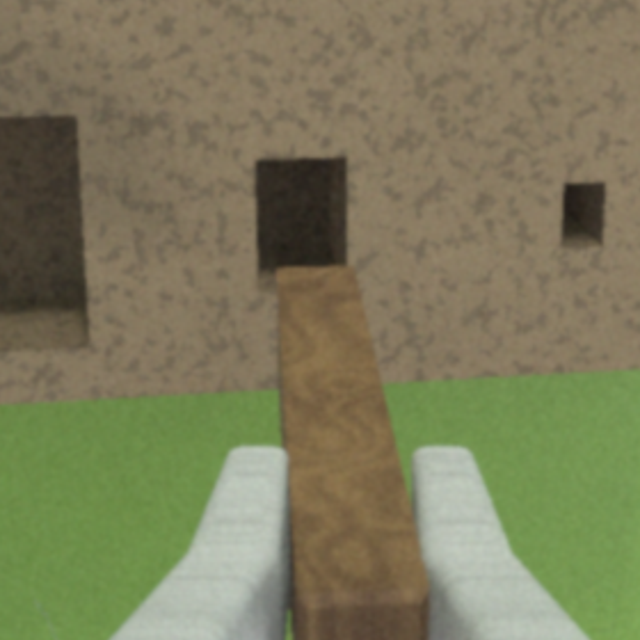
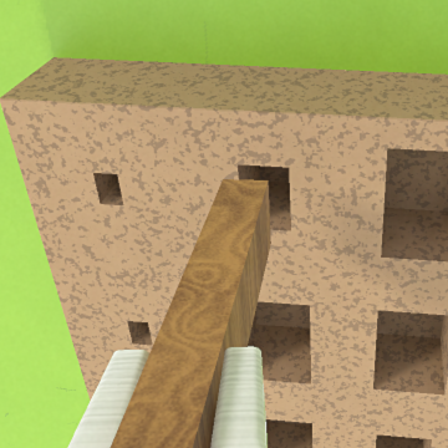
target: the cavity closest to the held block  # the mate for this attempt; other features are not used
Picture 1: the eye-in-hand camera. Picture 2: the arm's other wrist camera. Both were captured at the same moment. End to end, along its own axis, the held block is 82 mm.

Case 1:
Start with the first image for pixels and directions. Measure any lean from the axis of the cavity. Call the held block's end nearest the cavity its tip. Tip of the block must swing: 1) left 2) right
1

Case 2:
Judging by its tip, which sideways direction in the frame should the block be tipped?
Left

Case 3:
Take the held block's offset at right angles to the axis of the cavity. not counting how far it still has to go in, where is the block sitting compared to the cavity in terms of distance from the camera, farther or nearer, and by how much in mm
farther, 10.1 mm

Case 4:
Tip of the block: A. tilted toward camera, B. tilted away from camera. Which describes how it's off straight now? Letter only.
A

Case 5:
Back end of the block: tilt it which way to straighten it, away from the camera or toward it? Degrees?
Toward the camera, 3°

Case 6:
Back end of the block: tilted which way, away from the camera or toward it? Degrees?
Away from the camera, 3°
